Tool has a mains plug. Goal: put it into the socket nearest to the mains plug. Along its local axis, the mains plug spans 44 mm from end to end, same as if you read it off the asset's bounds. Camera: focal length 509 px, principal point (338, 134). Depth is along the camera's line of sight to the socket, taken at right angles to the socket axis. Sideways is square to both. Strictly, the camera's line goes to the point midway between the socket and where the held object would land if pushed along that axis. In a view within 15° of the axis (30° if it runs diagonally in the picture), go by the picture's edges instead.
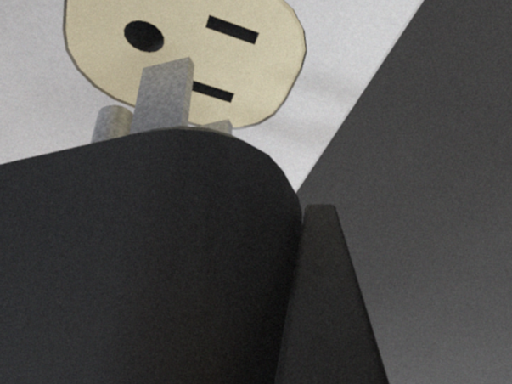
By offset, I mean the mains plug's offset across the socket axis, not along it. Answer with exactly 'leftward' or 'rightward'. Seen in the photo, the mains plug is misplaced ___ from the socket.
leftward
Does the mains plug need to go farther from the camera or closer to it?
Closer to the camera, by 4.3 mm.
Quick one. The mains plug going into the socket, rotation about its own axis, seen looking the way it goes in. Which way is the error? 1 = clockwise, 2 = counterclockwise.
2
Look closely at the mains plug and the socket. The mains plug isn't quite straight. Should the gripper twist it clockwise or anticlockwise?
clockwise
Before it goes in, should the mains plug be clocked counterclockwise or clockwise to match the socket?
clockwise
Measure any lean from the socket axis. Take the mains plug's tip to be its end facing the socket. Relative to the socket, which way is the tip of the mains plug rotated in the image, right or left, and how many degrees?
Left, 7.4 degrees
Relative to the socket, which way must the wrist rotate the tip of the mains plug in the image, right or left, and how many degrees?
Right, 7.4 degrees
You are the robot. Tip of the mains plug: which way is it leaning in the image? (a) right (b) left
b
